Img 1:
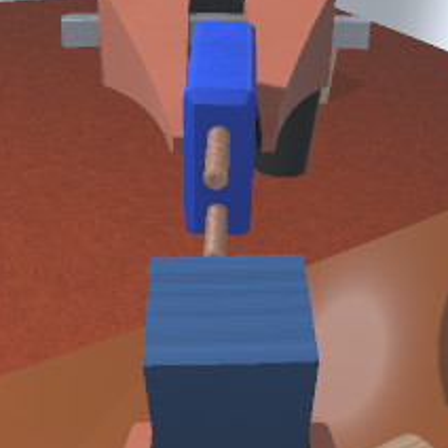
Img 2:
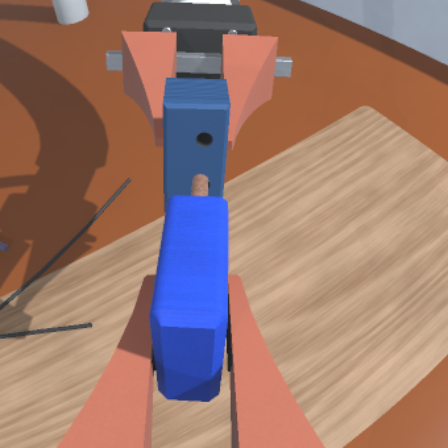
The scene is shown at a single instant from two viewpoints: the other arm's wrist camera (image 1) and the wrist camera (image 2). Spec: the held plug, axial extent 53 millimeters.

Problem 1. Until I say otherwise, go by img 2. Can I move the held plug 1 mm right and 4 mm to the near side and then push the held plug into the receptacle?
No. That move goes the wrong way. Tilt the held plug's rear end 3° right, pivoting on its tip. Shift the held plug 1 mm right and 4 mm to the far side. Then slide it straight in.
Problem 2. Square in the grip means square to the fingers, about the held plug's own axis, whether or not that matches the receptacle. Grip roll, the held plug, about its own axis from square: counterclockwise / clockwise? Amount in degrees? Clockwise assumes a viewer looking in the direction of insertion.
0°
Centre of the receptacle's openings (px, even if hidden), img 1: (209, 351)
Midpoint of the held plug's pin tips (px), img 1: (215, 222)
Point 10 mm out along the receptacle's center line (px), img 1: (208, 307)
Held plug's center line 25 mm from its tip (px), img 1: (219, 148)
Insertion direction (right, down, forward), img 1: [0.03, 0.60, -0.80]
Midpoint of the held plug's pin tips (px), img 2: (200, 205)
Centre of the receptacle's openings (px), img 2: (203, 163)
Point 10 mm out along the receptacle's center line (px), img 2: (203, 180)
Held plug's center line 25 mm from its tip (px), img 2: (195, 270)
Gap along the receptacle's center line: 28 mm
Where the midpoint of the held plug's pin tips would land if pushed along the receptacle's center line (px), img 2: (199, 152)
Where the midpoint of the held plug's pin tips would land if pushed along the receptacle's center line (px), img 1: (218, 334)
